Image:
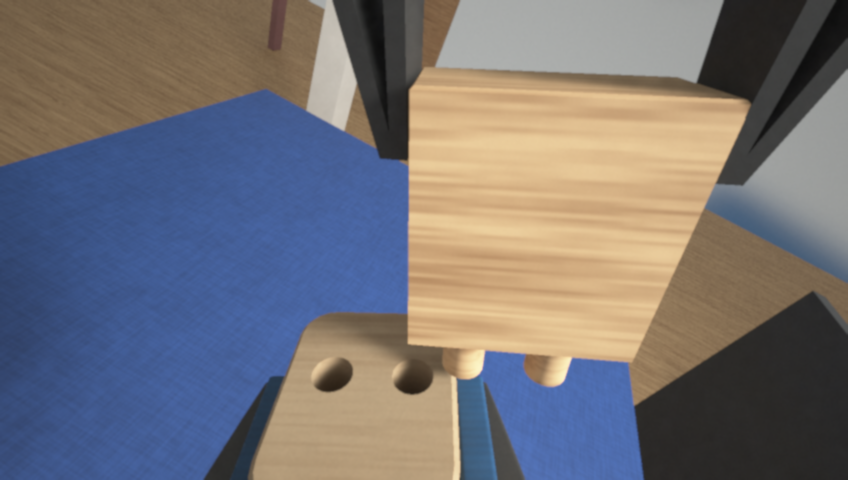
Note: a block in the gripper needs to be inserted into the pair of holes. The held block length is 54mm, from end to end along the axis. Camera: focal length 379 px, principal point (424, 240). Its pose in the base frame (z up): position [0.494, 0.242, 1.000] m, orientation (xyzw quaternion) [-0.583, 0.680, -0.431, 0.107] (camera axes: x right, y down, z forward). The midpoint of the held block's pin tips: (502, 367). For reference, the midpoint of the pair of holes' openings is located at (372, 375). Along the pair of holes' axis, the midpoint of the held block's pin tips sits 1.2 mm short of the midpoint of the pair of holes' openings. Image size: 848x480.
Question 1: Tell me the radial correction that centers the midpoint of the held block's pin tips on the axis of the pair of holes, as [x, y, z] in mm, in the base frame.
[7.0, 23.3, -9.2]
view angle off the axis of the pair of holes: 36 degrees

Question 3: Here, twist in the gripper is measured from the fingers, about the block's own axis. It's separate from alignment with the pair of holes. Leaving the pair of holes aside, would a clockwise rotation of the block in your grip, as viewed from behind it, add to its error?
No

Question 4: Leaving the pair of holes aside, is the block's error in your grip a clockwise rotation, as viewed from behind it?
No

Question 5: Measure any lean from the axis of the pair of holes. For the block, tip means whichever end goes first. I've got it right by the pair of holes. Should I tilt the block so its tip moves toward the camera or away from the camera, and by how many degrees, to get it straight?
Tip away from the camera, 3°

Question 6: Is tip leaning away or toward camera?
toward

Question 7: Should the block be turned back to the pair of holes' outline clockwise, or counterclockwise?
counterclockwise
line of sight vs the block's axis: 41 degrees

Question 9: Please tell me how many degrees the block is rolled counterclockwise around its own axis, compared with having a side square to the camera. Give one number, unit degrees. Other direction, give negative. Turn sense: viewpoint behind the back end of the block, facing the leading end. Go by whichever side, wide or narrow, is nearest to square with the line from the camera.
14
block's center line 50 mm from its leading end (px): (554, 110)
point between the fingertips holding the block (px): (546, 157)
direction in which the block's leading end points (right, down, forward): [-0.03, 0.85, 0.53]

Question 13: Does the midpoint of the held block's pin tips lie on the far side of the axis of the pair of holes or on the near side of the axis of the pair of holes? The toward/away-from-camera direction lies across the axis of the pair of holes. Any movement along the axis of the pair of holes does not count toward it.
far side

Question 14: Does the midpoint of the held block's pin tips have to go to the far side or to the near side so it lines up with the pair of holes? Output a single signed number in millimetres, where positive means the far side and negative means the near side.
-2.3

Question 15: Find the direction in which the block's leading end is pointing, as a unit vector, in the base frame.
[-0.25, -0.26, -0.93]
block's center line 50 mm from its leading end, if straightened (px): (550, 115)

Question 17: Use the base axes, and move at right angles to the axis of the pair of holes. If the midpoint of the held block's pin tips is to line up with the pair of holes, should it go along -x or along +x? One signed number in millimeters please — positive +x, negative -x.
7.0

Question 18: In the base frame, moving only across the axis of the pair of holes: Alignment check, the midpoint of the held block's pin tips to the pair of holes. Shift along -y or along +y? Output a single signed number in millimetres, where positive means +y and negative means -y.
23.3
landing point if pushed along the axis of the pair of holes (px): (501, 371)

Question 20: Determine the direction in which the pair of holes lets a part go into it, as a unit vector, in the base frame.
[-0.20, -0.31, -0.93]

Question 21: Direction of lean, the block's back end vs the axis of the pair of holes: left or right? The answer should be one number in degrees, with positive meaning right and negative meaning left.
1

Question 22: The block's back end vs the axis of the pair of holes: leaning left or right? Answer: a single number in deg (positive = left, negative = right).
-1
